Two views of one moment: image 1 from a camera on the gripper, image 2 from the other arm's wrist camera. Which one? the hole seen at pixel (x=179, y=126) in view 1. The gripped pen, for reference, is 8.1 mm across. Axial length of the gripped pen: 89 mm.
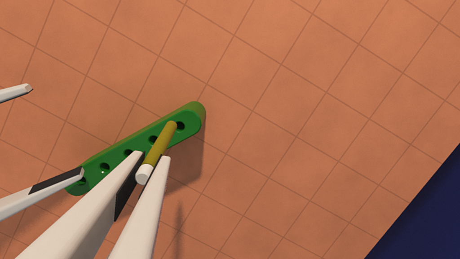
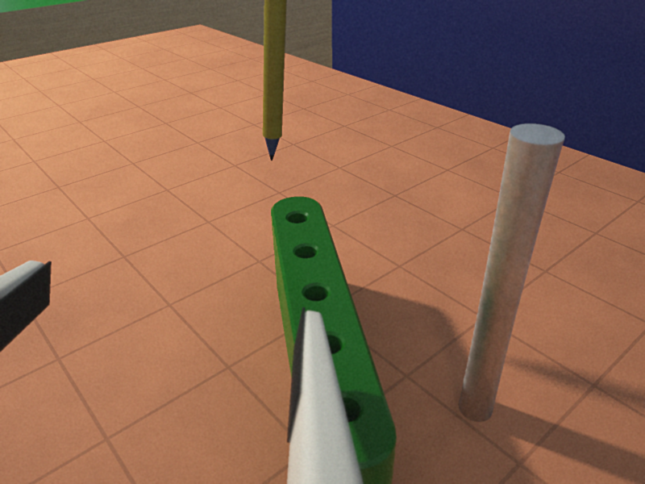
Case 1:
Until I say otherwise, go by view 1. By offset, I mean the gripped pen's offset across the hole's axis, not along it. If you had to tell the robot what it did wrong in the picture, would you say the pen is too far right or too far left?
I'd say it's too far right.
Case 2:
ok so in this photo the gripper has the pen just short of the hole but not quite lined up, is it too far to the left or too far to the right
too far to the right
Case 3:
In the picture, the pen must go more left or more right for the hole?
More left
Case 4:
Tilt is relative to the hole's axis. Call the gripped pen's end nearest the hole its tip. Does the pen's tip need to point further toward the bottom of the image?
Yes
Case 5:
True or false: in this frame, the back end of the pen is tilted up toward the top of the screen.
False
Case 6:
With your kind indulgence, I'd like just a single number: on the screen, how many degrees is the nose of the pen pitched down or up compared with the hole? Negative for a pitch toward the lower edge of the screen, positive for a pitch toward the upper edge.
+5°
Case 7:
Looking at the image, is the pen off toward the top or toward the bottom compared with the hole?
It's off toward the top of the image.
